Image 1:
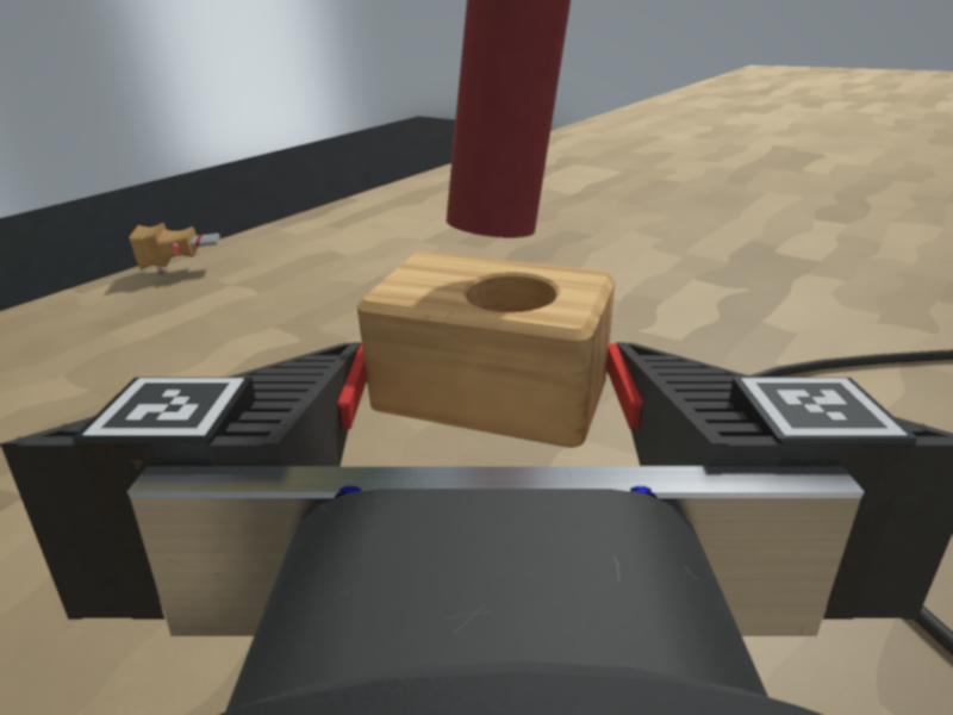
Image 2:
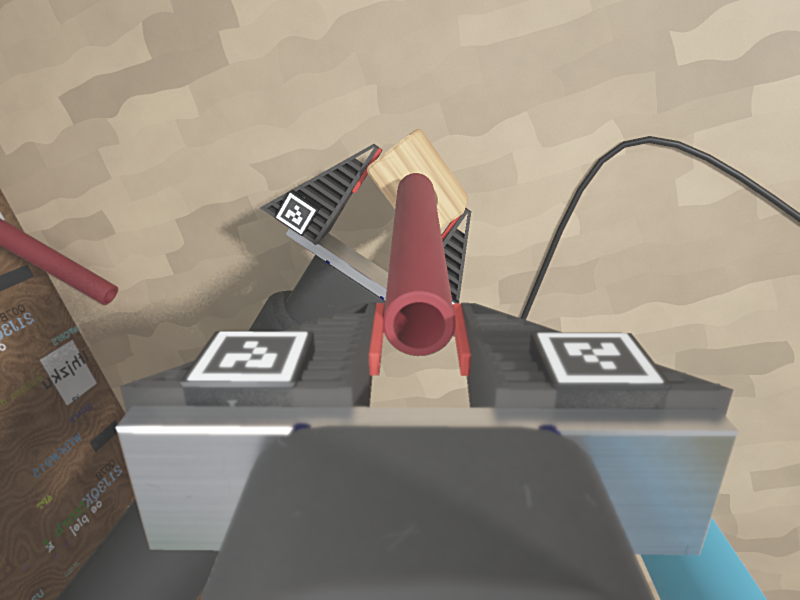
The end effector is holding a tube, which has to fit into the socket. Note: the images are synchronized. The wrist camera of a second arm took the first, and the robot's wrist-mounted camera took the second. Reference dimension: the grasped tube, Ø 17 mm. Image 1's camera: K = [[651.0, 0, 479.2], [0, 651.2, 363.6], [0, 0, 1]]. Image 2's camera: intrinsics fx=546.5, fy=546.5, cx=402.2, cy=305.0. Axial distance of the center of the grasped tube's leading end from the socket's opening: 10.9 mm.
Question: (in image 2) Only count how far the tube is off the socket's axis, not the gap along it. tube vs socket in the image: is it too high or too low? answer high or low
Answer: high
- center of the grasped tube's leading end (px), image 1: (490, 225)
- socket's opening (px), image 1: (511, 290)
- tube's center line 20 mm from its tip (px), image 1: (504, 112)
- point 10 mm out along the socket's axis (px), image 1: (511, 240)
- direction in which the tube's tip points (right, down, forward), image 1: [-0.12, 0.90, 0.43]
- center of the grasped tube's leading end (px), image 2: (415, 191)
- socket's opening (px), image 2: (419, 200)
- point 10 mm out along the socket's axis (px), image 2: (415, 205)
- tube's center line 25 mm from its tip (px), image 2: (416, 205)
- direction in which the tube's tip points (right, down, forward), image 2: [0.02, -0.42, 0.91]
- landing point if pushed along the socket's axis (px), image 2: (419, 186)
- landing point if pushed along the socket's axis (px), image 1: (491, 279)
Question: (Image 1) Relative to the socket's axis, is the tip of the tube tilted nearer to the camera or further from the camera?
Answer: nearer
